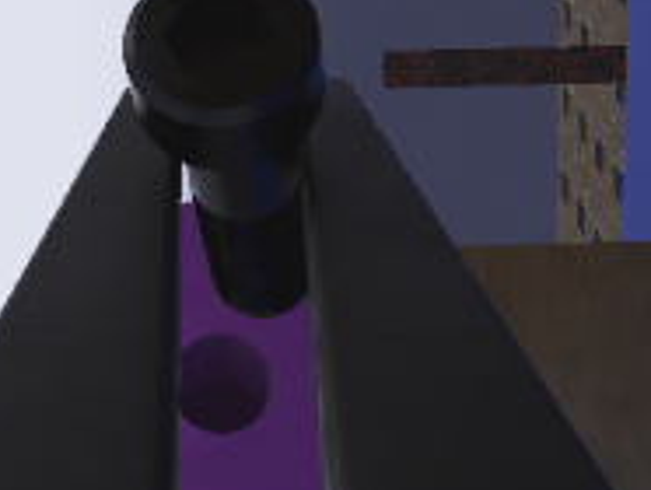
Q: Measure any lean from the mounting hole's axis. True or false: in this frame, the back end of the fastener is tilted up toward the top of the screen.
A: True

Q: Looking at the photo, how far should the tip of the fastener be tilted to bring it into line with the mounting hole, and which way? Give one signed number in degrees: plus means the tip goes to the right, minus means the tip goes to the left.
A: -6°

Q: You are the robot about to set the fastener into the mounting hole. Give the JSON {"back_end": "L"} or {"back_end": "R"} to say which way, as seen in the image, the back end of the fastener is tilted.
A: {"back_end": "L"}

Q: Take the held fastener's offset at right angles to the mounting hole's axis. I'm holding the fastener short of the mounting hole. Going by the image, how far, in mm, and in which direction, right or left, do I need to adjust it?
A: 2.3 mm, left

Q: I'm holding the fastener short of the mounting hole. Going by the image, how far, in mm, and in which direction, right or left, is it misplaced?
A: 2.3 mm, right

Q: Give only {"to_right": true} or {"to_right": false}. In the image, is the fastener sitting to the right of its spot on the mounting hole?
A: {"to_right": true}
